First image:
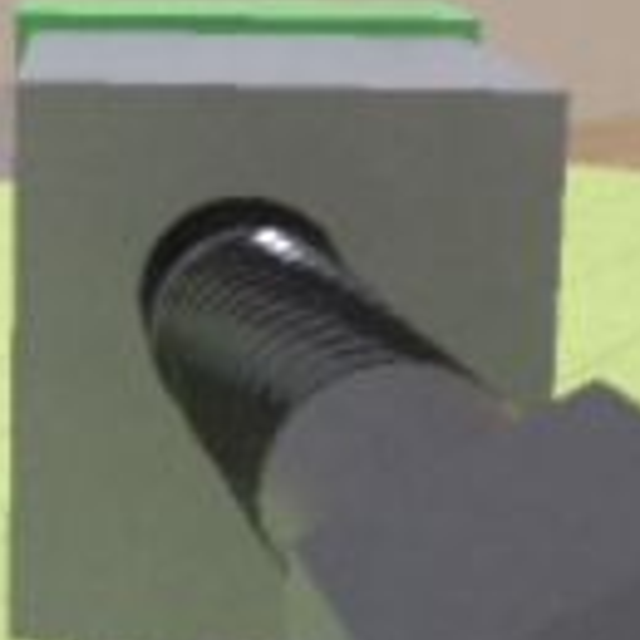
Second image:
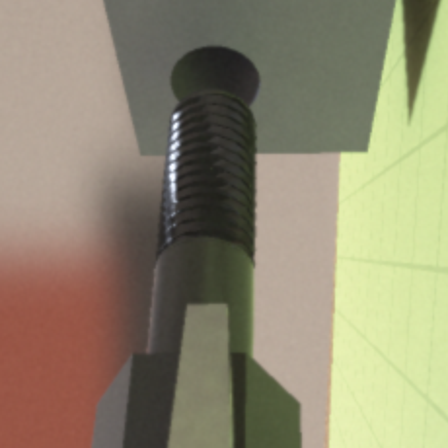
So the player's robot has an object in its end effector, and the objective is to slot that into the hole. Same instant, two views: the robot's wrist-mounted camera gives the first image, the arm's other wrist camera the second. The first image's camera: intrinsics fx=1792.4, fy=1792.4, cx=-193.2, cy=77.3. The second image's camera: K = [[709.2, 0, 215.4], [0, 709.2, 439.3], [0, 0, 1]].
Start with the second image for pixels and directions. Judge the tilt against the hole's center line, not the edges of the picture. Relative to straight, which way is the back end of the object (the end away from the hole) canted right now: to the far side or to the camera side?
Camera side
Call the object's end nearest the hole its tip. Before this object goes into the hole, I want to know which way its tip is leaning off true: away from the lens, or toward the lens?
Away from the lens
